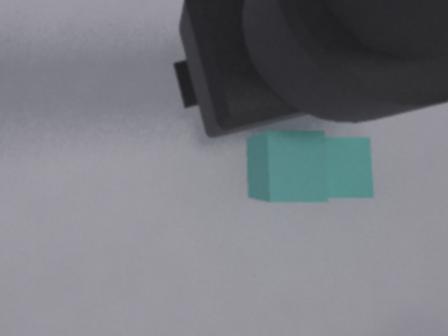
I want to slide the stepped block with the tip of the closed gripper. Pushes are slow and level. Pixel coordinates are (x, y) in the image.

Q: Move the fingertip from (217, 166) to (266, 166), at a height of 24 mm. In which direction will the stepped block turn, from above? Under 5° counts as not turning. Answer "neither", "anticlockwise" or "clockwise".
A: neither
